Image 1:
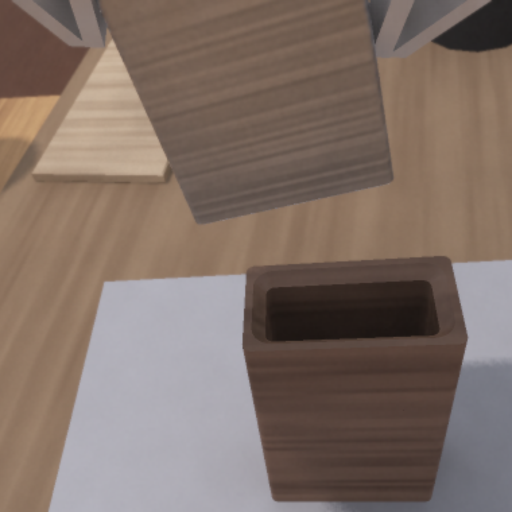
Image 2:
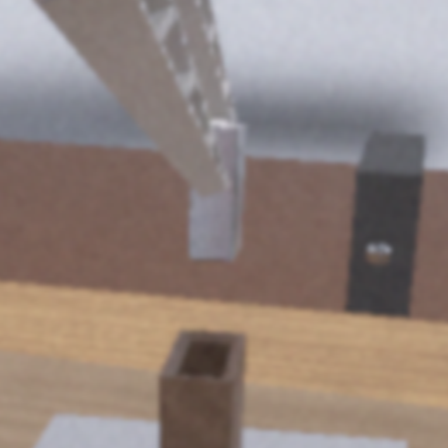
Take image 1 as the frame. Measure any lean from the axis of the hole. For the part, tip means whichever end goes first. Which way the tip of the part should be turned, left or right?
It should be turned to the left.
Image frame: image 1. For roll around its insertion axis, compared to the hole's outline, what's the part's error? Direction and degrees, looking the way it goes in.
Counterclockwise 2°
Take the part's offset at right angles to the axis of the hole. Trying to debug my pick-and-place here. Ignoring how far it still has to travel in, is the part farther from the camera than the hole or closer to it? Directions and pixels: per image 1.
Farther
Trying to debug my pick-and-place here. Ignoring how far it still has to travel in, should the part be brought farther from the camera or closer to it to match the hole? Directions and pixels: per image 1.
Closer
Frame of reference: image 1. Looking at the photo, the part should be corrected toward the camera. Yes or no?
Yes
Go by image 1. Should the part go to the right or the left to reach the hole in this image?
The right
